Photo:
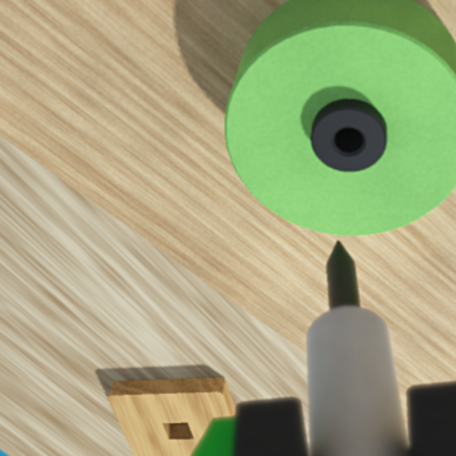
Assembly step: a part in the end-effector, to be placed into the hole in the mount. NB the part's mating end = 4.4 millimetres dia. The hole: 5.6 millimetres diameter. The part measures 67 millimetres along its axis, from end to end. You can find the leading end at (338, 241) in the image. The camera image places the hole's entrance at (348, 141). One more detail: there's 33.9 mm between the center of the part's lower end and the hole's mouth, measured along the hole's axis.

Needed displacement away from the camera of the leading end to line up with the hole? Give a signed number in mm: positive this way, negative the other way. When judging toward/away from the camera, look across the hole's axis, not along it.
3.5
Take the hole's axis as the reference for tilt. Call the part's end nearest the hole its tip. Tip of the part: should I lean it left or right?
Right.
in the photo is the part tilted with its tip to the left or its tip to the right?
left
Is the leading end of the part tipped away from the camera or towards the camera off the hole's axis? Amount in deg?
7.0 degrees away
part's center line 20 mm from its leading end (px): (346, 323)
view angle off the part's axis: 33.1 degrees
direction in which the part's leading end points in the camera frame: [-0.03, -0.55, 0.83]
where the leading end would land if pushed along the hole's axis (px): (348, 125)
